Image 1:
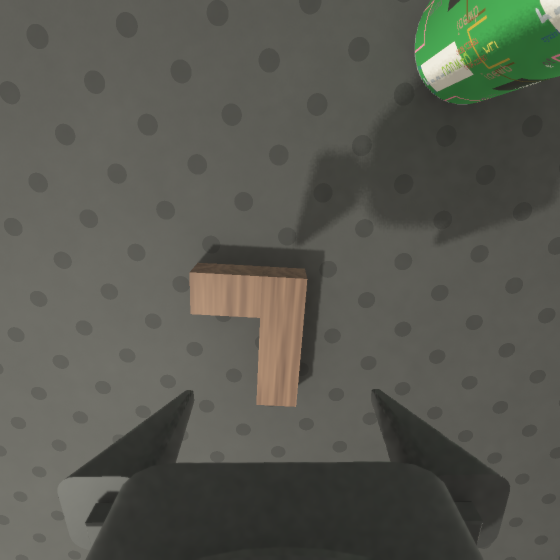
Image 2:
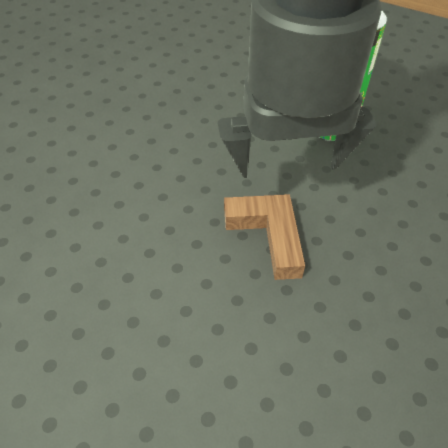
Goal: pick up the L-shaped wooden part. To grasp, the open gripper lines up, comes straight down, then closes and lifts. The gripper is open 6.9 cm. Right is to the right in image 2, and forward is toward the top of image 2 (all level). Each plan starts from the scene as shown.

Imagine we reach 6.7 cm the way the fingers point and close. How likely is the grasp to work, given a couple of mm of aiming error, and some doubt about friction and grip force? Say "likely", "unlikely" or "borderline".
likely

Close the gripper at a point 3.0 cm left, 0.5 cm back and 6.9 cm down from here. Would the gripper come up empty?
Yes

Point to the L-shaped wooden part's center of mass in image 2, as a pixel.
(270, 227)

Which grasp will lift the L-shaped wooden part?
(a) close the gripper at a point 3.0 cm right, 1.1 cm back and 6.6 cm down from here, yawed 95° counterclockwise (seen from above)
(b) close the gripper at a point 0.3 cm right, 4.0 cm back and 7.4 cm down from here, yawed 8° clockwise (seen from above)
(b)

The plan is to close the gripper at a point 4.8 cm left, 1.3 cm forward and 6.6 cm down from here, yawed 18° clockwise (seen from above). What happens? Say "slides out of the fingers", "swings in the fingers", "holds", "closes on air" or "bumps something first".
bumps something first

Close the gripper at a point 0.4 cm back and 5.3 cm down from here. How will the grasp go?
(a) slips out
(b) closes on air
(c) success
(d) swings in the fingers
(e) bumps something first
b
